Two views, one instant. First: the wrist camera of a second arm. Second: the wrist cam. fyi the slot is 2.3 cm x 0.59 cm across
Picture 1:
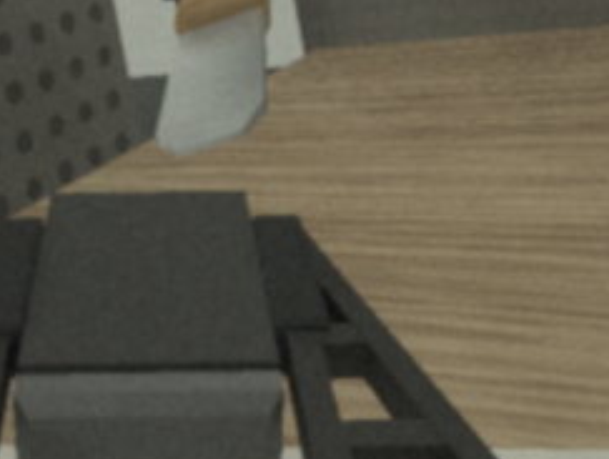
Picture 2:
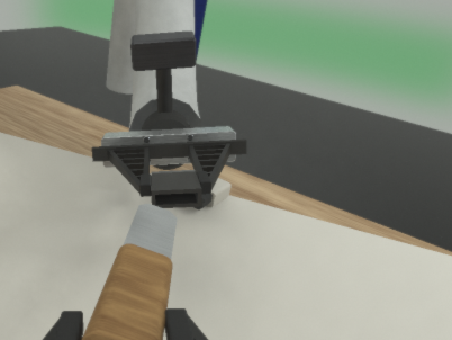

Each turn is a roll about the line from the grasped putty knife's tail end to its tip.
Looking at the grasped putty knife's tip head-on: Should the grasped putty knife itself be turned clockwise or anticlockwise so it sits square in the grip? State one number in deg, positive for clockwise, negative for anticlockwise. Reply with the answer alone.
18

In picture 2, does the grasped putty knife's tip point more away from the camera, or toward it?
away
